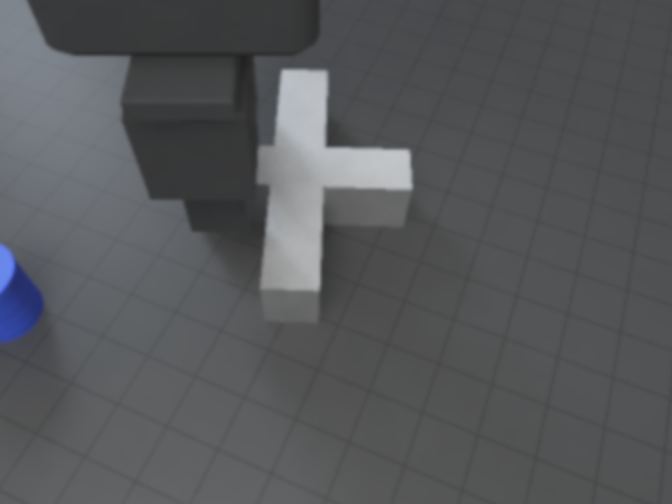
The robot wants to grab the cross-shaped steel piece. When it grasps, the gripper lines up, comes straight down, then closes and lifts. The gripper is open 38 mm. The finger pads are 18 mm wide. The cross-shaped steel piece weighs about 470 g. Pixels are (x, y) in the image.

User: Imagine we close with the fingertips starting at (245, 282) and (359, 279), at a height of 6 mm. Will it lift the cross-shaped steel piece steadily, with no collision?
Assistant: Yes.
